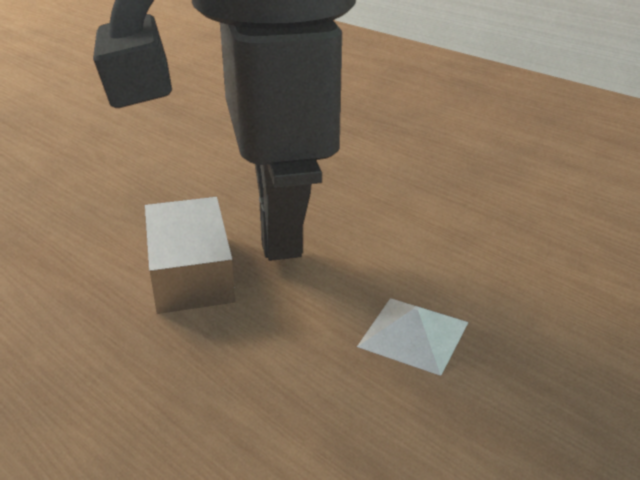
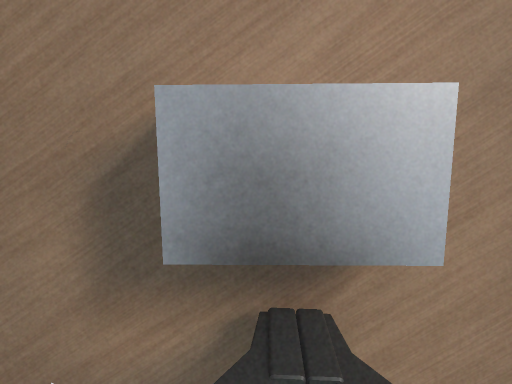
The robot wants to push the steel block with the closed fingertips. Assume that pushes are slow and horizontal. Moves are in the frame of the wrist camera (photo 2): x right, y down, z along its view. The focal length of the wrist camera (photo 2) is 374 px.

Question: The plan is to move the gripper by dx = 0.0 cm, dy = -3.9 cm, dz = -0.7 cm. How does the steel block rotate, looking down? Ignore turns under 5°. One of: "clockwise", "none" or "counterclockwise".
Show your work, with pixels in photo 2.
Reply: The push goes from [293, 341] to [297, 210].
In photo 2, it goes mostly up.
The center of mass is at [298, 171].
The push's line passes through the center of mass.
Pushing up, through the center of mass, slides it with almost no turn.
Answer: none
